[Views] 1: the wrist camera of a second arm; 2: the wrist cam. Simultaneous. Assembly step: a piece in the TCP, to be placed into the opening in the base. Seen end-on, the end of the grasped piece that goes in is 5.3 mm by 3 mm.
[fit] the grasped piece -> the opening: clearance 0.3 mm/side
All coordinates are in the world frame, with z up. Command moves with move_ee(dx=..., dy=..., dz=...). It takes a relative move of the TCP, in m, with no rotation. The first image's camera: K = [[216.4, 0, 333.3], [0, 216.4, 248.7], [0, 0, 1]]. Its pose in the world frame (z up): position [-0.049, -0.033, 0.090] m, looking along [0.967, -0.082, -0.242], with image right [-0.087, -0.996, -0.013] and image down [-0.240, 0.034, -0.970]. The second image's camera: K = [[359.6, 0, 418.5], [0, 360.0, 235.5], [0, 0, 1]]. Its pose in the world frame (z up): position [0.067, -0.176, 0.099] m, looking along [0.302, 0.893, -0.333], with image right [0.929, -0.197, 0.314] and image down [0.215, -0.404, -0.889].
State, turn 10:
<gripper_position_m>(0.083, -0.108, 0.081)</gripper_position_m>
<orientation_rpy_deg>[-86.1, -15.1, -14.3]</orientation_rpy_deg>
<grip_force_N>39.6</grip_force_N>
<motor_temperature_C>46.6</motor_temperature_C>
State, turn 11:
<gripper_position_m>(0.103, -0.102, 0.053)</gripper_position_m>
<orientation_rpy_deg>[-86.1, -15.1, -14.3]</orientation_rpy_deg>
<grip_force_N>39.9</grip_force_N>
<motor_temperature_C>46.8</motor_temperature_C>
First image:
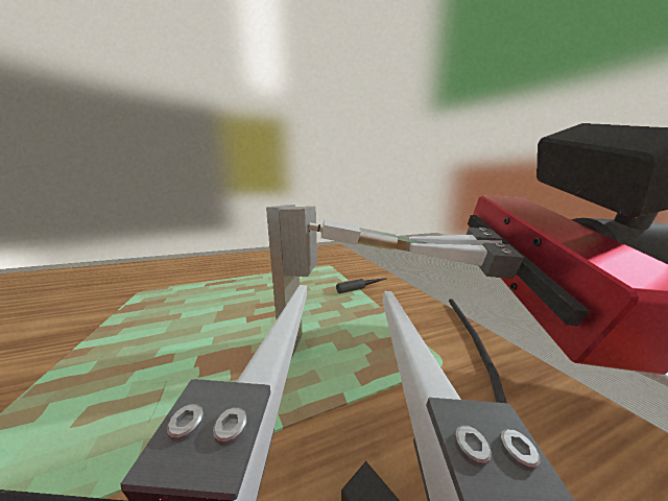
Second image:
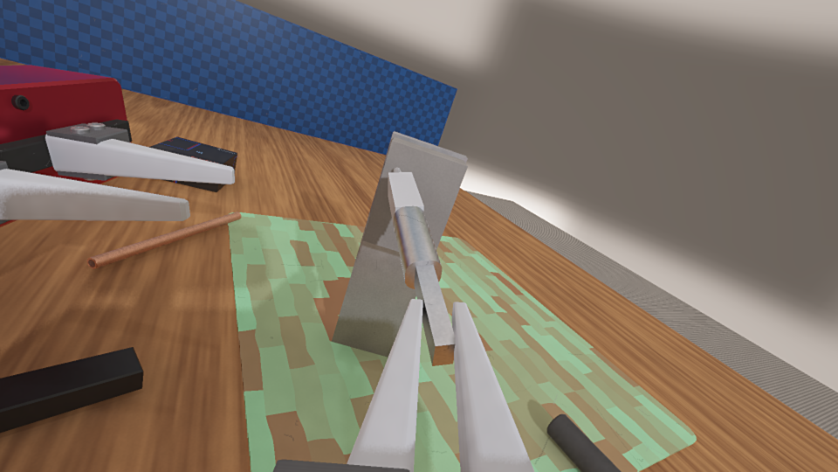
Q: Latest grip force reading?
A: 39.9 N

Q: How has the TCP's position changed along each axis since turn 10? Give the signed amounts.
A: (0.020, 0.006, -0.028)

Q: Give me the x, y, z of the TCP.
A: (0.103, -0.102, 0.053)
